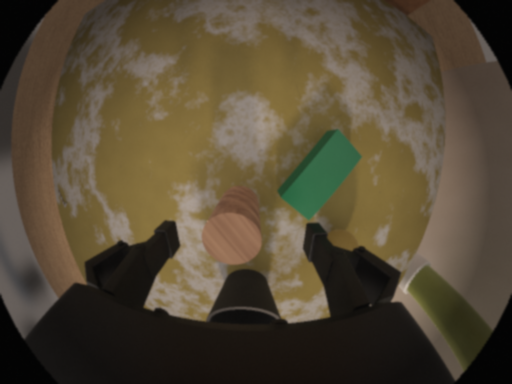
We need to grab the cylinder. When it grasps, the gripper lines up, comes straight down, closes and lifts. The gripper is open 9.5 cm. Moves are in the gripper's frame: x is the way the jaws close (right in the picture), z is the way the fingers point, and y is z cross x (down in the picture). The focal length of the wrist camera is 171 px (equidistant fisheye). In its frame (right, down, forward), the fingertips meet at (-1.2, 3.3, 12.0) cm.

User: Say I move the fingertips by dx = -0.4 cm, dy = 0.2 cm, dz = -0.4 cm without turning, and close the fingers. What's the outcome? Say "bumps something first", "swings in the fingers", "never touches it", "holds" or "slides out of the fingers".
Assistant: holds

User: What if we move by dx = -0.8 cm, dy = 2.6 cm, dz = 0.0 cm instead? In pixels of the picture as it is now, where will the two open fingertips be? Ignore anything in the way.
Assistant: (176, 260) and (290, 264)

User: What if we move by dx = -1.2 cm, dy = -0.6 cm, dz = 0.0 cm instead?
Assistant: (163, 225) and (288, 229)
